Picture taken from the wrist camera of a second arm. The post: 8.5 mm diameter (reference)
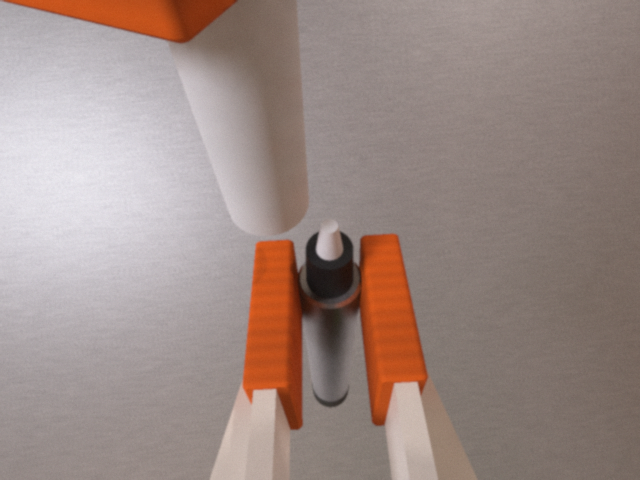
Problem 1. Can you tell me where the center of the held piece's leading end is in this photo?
[269, 203]
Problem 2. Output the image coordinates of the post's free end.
[329, 225]
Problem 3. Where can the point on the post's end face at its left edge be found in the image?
[320, 226]
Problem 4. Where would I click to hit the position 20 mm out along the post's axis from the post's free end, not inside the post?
[328, 115]
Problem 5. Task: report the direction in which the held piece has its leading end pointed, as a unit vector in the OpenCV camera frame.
[0.01, 0.51, 0.86]
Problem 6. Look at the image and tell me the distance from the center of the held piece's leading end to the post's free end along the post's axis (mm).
3.6 mm
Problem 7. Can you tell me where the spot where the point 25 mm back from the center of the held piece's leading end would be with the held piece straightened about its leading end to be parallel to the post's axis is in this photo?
[233, 28]
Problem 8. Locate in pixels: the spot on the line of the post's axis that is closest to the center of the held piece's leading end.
[329, 210]
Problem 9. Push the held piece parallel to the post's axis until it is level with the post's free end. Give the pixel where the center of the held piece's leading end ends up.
[272, 218]
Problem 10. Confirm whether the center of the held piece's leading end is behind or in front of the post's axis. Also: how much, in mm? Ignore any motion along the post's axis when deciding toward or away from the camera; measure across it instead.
behind, 2.5 mm
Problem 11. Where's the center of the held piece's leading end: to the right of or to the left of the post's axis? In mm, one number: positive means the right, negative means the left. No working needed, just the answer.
-8.3
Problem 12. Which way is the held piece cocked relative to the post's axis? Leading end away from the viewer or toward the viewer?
away
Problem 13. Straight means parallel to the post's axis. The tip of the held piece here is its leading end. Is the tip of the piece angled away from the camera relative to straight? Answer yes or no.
yes
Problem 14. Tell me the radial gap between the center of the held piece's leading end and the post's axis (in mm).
8.7 mm
